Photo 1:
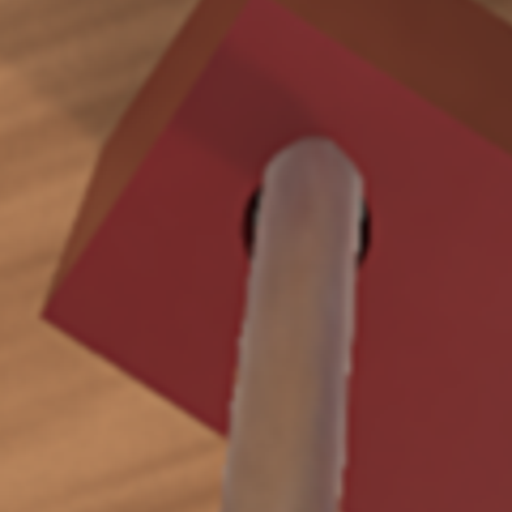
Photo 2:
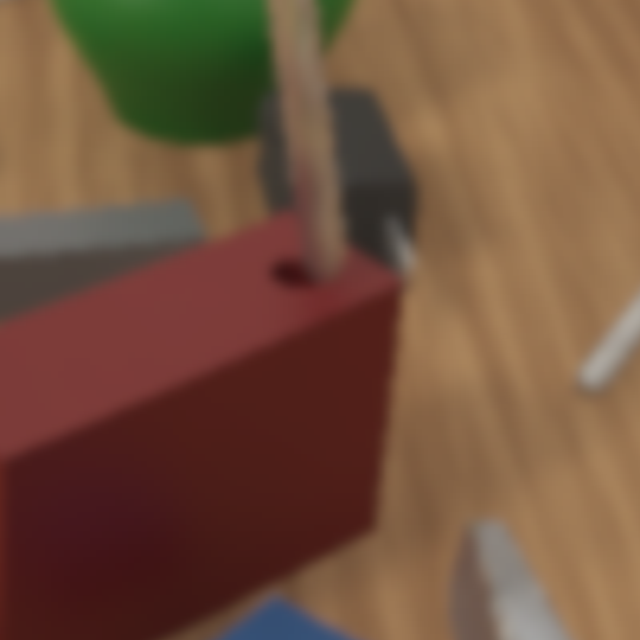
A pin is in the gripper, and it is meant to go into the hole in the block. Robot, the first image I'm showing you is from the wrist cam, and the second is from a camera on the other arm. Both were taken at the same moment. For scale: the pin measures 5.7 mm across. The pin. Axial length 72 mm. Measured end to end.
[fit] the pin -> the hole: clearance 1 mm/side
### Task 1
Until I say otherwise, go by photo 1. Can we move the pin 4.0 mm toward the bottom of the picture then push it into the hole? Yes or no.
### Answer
No. Swing the pin's tail end 10° toward the top of the picture, pivoting on its tip. Then make that move, and guide it straight in.
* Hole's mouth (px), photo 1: (306, 229)
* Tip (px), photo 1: (314, 164)
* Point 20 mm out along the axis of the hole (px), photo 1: (296, 325)
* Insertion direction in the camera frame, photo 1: [0.07, -0.09, 0.99]
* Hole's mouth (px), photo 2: (297, 273)
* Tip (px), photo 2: (326, 277)
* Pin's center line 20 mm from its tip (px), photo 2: (309, 142)
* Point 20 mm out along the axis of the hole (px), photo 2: (307, 142)
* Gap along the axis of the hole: 0.5 mm
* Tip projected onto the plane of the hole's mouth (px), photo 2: (325, 280)
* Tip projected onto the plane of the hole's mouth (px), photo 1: (314, 162)
